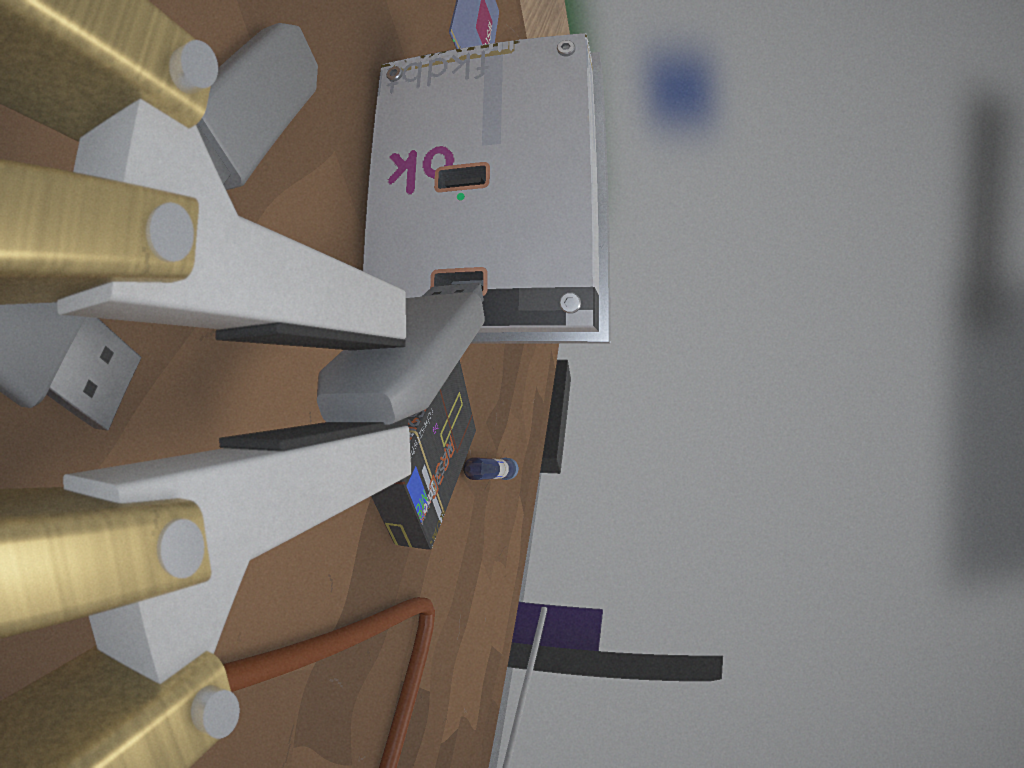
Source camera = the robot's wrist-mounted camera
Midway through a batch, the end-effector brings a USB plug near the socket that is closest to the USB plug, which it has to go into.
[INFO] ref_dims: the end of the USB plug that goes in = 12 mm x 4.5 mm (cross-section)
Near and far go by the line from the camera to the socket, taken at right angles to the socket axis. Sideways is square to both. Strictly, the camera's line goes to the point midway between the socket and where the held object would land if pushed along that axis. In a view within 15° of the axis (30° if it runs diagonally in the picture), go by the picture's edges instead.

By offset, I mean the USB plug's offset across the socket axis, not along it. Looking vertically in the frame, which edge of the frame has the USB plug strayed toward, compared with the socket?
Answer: The bottom edge
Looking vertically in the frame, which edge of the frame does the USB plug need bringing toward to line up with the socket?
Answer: The top edge
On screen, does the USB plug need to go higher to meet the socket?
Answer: Yes
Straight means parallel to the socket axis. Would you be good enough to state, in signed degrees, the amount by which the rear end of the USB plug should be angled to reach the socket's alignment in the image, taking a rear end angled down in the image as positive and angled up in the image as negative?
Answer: -23.6°
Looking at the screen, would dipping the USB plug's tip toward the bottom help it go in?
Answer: Yes
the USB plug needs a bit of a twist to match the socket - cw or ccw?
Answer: cw
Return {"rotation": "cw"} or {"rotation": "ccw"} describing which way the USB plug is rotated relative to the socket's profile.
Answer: {"rotation": "ccw"}
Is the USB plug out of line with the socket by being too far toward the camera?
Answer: Yes
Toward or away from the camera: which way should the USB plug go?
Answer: Away from the camera
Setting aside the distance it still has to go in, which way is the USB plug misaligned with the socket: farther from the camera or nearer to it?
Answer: Nearer
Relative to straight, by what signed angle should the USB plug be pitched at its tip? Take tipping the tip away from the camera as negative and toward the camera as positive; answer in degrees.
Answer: +13.8°
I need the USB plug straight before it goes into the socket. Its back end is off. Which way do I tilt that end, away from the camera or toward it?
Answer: Away from the camera.
